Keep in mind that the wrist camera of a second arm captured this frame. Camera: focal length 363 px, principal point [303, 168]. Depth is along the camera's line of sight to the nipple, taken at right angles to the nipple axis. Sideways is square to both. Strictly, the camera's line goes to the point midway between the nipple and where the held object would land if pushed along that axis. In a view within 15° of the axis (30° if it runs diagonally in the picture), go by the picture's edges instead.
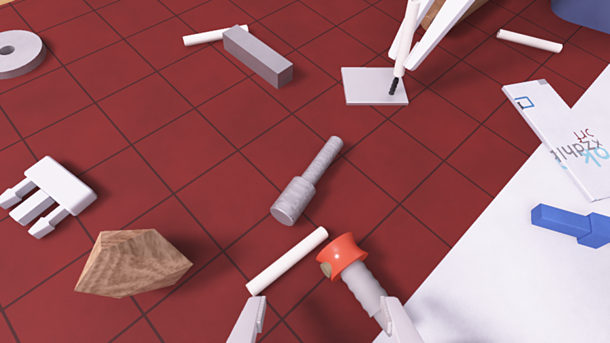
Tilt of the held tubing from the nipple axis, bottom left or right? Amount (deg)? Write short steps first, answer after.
Bottom at [398, 73]
30 mm back along its center line: [407, 32]
If it were straight, that would be at [412, 36]
The difference has a component of 5.7 px left
At about 1.66 px/mm, that's 5.7 / 1.66 = 3.4 mm
Its rear end leans asin(3.4 / 30) = 7° that way, so its bottom points right
Answer: Right, 7°
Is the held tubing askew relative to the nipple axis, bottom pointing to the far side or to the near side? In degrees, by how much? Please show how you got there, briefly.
If it were straight, the held tubing would be seen about 50° from end-on
It's seen about 55° from end-on
Its rear end leans 55 - 50 = 5° to the far side, so its bottom points to the near side
Answer: Near side, 5°
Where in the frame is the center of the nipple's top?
[396, 78]
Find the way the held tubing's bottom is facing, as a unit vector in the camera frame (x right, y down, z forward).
[0.02, 0.64, 0.77]
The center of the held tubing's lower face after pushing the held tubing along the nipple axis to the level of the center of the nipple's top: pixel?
[396, 78]
